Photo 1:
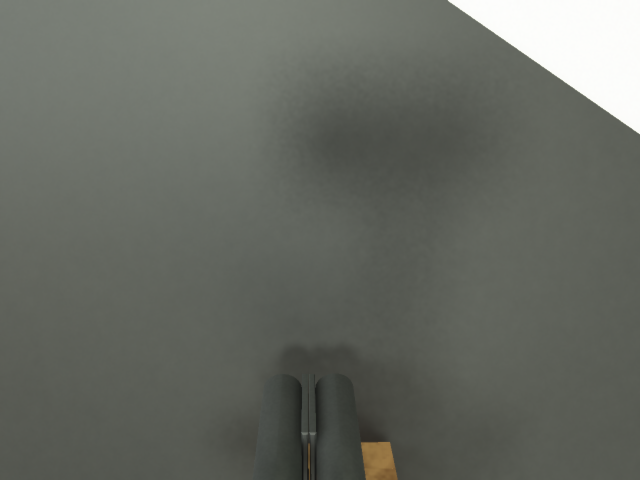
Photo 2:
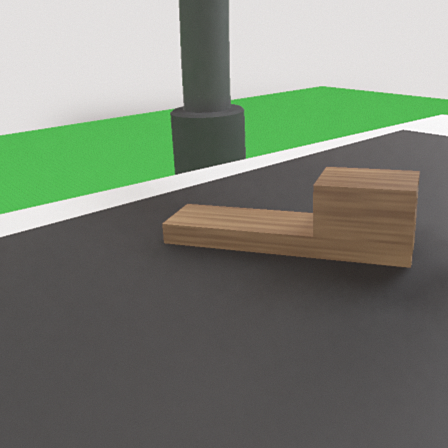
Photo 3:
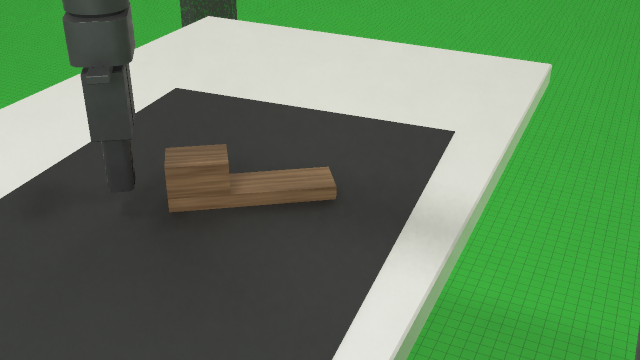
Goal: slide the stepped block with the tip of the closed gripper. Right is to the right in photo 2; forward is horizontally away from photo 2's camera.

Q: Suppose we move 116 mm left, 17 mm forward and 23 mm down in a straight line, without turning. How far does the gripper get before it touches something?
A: About 27 mm
